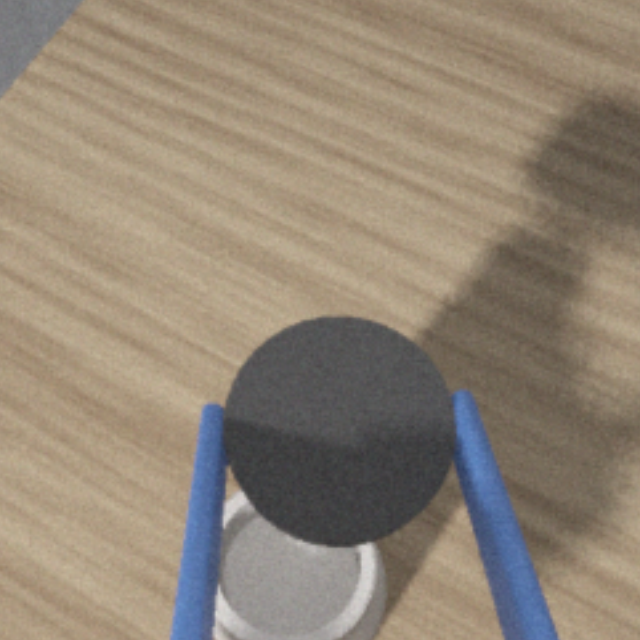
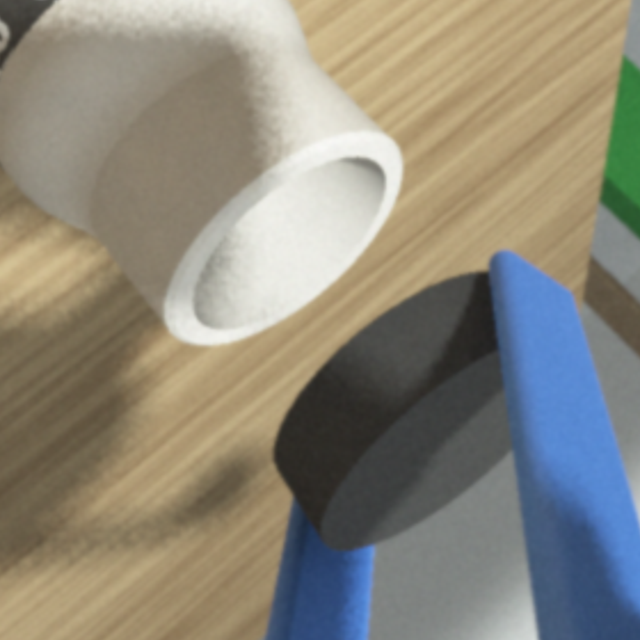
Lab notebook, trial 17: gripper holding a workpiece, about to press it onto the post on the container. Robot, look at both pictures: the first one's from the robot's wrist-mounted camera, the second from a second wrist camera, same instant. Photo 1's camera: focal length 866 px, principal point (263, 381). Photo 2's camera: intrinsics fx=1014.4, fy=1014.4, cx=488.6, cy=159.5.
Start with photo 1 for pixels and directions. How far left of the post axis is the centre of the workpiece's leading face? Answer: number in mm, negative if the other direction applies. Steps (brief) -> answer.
Leading end at (336, 438), post at (287, 560)
Gap along the axis ≈ 14.7 mm
Pushed straight on, it lands at (335, 461)
Its miss has a component of 50.3 px right
Scale that way ≈ 5.2 px/mm
Offset = 50.3 / 5.2 = 9.7 mm
Answer: -9.7
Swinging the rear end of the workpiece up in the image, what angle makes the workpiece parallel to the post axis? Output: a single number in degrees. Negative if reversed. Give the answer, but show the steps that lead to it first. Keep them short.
Leading end at (336, 438)
10 mm back along its center line: (338, 427)
If it were straight, that would be at (337, 420)
The difference has a component of 7.2 px down in the image
At about 5.55 px/mm, that's 7.2 / 5.55 = 1.3 mm
Its rear end leans asin(1.3 / 10) = 7° that way, so its leading end points up in the image
Answer: 7
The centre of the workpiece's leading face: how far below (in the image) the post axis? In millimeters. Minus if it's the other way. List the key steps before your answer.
Leading end at (336, 438), post at (287, 560)
Gap along the axis ≈ 14.7 mm
Pushed straight on, it lands at (335, 461)
Its miss has a component of 98.3 px up in the image
Scale that way ≈ 5.09 px/mm
Offset = 98.3 / 5.09 = 19.3 mm
Answer: -19.3
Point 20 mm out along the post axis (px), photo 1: (283, 539)
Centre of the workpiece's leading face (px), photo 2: (403, 377)
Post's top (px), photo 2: (295, 245)
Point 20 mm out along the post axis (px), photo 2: (403, 367)
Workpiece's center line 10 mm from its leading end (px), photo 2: (447, 435)
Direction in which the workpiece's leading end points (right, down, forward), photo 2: [-0.61, -0.64, 0.48]
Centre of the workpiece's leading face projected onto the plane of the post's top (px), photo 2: (335, 300)
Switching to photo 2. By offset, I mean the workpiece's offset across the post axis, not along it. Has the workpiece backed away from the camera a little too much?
Yes
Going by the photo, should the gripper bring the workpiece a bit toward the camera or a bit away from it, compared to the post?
A bit toward the camera, 21.6 mm.
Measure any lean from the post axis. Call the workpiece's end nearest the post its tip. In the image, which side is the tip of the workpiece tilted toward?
Right
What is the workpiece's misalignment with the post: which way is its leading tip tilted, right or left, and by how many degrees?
Right, 4 degrees
